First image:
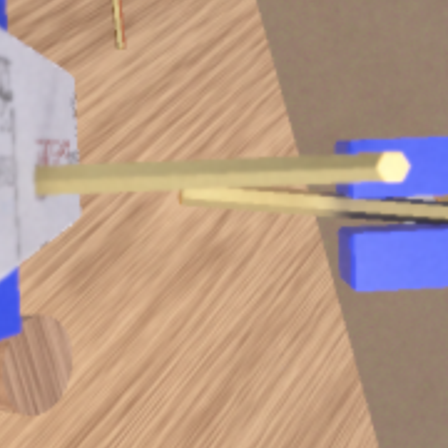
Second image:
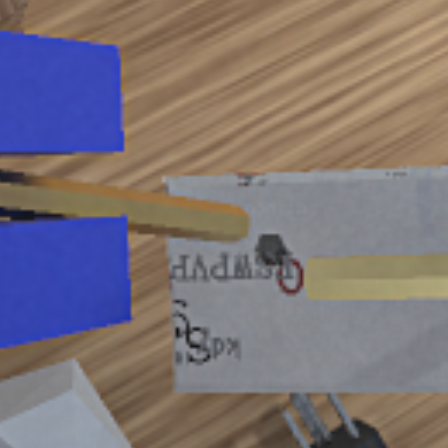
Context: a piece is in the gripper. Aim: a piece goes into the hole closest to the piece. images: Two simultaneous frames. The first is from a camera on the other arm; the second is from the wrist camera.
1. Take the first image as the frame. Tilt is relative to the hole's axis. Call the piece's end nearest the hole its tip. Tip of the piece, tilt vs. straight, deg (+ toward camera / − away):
9°
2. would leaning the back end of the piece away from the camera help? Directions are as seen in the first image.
no
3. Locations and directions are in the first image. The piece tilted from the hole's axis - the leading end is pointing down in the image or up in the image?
up
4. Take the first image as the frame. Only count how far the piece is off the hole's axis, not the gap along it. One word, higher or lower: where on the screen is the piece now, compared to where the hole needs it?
lower
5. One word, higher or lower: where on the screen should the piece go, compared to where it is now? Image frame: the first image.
higher
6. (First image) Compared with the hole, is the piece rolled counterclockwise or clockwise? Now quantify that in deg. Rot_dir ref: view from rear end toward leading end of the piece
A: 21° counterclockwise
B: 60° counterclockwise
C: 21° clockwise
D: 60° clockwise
A
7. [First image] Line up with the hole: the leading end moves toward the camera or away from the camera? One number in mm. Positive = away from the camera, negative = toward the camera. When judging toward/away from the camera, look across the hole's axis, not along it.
5.1
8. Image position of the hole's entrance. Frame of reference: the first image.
[71, 171]
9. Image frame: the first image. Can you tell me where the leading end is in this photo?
[180, 192]
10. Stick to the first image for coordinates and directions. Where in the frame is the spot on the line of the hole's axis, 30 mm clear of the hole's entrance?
[230, 165]
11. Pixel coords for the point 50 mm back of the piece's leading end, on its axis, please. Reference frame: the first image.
[430, 212]
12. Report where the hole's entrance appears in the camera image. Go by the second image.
[270, 251]
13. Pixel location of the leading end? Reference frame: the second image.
[236, 224]
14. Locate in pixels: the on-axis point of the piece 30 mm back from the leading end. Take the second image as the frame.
[68, 202]
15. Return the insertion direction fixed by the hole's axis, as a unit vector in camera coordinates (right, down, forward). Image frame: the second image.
[0.25, -0.04, 0.97]
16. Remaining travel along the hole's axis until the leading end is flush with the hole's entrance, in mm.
20.2 mm
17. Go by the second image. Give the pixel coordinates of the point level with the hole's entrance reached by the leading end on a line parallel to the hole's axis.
[304, 217]
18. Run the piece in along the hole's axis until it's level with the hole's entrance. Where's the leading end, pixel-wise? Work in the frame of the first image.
[69, 197]
